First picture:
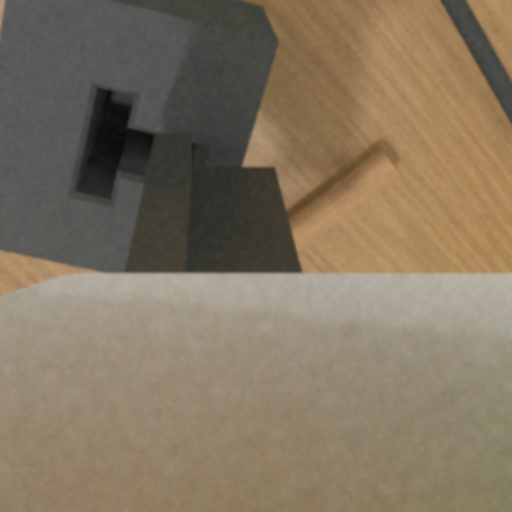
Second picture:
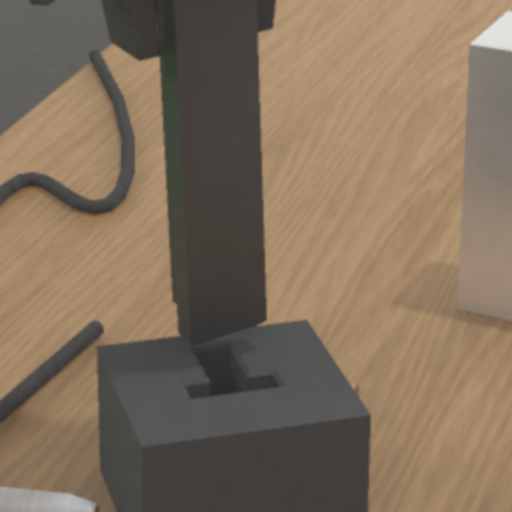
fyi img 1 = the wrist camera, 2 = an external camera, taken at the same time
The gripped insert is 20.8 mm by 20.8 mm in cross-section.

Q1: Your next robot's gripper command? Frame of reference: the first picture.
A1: Tilt the gripped insert's rear end 2.5° away from the camera, pivoting on its tip. Roll it 14.4° clockwise, as seen from its rear end. Shift the gripped insert 13.8 mm left and 2.0 mm towards the camera. Then push it straight in.
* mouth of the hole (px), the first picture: (141, 155)
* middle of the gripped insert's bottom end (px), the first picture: (215, 185)
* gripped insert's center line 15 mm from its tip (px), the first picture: (216, 222)
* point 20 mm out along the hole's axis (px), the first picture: (131, 205)
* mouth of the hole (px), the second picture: (224, 368)
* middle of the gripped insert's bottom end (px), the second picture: (208, 318)
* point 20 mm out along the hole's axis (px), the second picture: (224, 292)
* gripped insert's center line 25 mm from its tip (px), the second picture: (203, 225)
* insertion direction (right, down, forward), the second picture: [0.01, 0.93, 0.36]
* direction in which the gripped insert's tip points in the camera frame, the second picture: [0.05, 0.92, 0.39]
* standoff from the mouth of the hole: 6.2 mm
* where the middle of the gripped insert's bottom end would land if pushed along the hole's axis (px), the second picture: (208, 341)
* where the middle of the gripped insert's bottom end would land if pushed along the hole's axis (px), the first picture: (214, 171)
